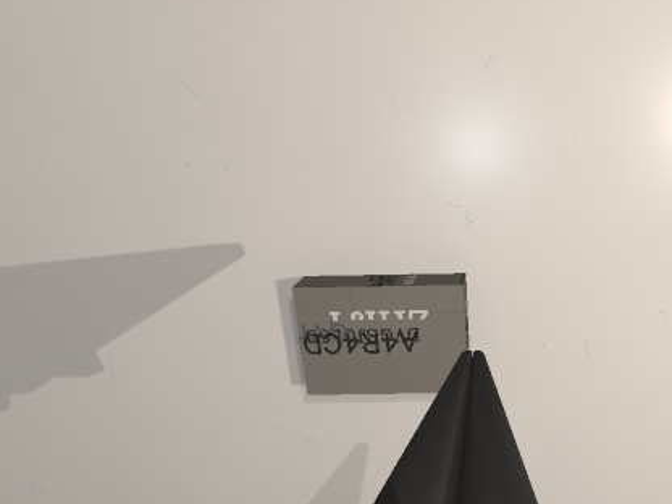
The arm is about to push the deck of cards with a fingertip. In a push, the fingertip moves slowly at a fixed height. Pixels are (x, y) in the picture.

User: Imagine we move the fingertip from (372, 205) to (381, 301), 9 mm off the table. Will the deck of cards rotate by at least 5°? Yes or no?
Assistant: No

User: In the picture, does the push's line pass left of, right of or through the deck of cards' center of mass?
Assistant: Through it

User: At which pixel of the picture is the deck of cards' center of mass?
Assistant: (386, 334)

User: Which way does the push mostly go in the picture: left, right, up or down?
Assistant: down
